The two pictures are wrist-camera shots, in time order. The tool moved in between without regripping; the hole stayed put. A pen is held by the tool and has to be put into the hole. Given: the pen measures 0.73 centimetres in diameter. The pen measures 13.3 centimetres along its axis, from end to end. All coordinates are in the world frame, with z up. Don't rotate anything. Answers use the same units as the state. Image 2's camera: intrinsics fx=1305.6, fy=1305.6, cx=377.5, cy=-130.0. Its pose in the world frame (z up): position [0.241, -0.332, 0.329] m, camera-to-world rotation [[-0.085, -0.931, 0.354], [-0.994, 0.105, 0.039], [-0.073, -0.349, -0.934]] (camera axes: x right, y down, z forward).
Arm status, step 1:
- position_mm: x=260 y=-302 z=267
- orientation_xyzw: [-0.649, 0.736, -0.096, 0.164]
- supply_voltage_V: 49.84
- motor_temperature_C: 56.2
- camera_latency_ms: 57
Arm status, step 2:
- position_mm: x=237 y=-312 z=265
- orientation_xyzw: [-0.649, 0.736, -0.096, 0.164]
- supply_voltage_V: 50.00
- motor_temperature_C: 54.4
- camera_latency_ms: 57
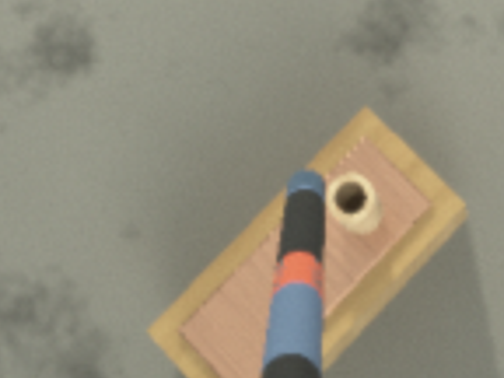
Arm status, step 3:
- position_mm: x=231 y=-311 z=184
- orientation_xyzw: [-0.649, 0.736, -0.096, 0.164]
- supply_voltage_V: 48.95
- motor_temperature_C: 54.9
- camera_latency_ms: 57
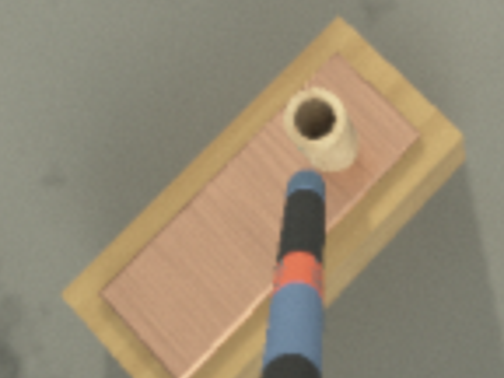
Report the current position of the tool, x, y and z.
x=231 y=-311 z=184
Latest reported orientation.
[-0.649, 0.736, -0.096, 0.164]
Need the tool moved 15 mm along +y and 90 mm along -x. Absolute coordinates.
x=141 y=-296 z=184
